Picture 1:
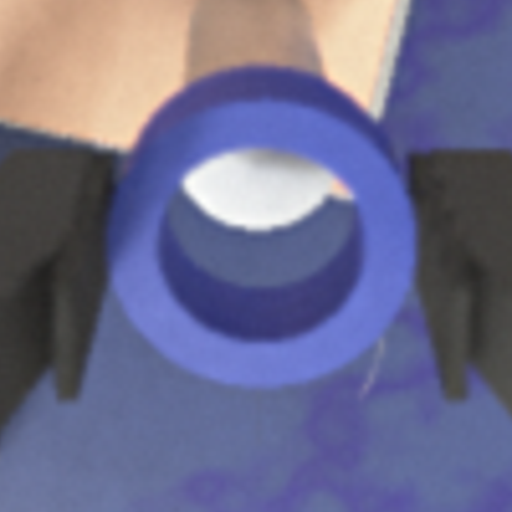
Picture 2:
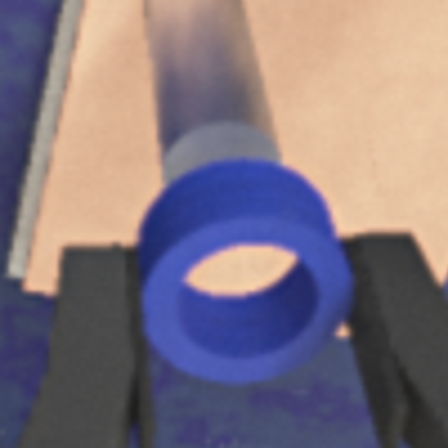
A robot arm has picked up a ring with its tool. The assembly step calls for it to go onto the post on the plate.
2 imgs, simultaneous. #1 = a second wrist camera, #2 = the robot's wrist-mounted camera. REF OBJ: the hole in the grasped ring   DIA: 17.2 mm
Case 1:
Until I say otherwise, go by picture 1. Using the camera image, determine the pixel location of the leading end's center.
[261, 199]
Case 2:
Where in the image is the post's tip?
[258, 148]
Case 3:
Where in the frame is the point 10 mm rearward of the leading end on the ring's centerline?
[261, 237]
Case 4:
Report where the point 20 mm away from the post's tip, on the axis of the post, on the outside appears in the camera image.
[263, 215]
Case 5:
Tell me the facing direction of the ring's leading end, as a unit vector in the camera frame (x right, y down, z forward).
[0.00, -0.12, 0.99]
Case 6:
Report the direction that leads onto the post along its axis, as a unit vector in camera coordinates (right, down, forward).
[-0.02, -0.12, 0.99]
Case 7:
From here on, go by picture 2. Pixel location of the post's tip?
[223, 174]
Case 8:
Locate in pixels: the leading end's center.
[235, 240]
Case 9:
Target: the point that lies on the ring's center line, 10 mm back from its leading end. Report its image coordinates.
[245, 290]
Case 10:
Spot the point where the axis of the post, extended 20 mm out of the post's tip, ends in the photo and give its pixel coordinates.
[238, 264]
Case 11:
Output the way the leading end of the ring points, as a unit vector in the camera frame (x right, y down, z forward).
[-0.01, -0.57, 0.82]
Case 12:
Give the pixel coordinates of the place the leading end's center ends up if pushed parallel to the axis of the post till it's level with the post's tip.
[223, 174]
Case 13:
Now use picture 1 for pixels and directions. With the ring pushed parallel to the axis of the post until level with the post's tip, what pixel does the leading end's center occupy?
[258, 149]
